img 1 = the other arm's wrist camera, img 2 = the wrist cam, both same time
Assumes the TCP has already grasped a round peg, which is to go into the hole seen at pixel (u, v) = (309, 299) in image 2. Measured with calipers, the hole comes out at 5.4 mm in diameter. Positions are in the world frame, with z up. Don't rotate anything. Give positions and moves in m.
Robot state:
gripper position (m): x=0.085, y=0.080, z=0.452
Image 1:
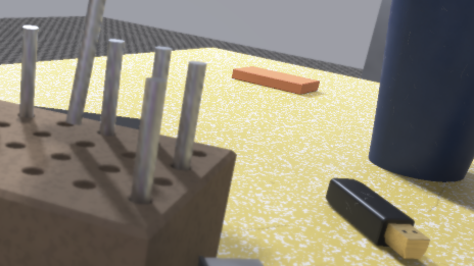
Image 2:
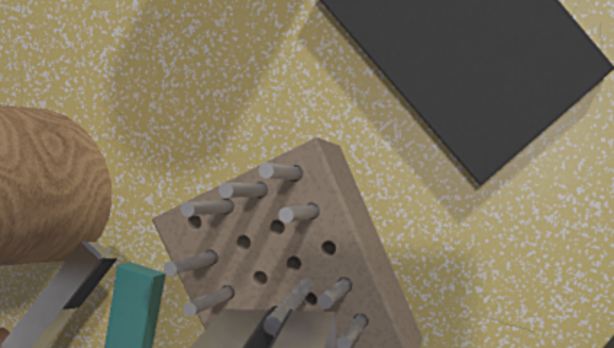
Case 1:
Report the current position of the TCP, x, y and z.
x=0.085, y=0.080, z=0.452

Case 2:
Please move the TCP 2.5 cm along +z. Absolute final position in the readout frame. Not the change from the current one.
x=0.085, y=0.080, z=0.477
